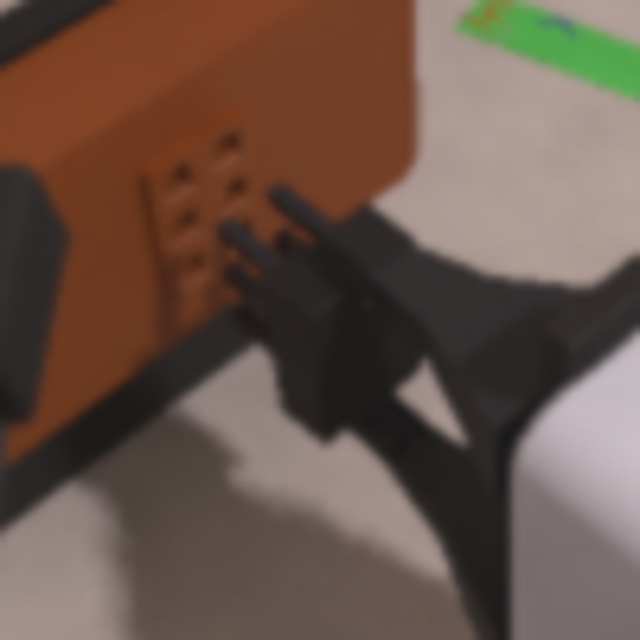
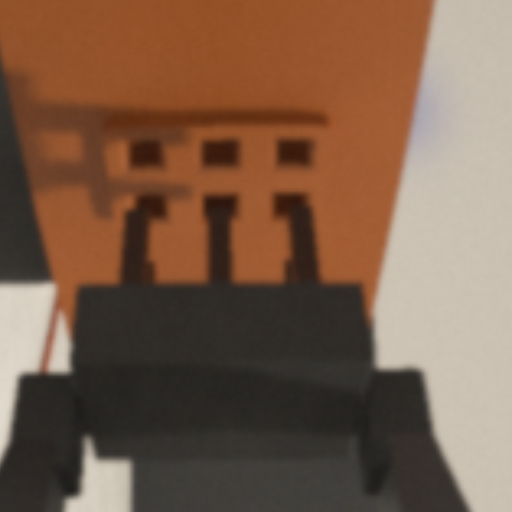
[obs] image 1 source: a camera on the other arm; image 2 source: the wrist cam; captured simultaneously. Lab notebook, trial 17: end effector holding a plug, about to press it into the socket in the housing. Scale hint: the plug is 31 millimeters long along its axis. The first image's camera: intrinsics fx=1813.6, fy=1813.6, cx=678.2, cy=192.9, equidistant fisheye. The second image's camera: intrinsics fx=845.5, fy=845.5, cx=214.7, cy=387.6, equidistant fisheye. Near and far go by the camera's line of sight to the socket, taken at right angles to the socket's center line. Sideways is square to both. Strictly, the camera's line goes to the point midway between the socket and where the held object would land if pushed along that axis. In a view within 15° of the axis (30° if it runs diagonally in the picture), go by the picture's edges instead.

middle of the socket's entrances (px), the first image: (210, 211)
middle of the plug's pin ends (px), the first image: (255, 253)
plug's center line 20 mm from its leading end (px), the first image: (327, 312)
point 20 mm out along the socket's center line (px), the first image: (278, 267)
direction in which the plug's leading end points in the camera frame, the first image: [-0.76, -0.51, 0.41]
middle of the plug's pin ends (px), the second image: (219, 242)
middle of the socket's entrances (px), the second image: (218, 182)
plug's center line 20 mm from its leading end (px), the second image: (220, 348)
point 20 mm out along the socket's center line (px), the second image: (219, 273)
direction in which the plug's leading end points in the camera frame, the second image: [-0.01, -0.84, 0.54]
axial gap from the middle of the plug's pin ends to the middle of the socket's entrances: 14.4 mm
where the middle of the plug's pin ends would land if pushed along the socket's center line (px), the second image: (218, 178)
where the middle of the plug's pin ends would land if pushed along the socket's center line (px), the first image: (206, 213)
